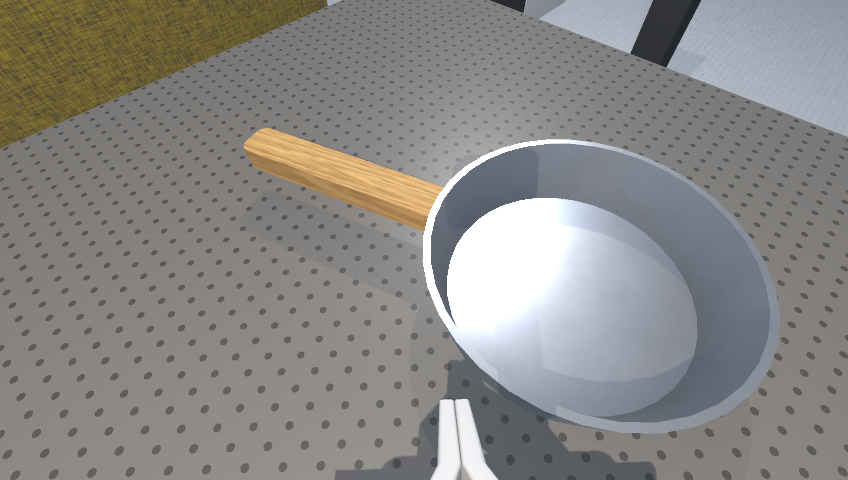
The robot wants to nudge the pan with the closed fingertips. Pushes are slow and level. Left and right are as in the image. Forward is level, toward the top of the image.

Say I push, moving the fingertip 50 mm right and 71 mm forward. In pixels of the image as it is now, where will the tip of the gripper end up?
(552, 256)

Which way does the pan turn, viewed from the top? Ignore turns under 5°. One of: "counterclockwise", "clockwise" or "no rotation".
no rotation

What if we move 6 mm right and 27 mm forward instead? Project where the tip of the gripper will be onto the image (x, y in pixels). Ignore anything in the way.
(467, 347)

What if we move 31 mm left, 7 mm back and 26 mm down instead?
(377, 450)
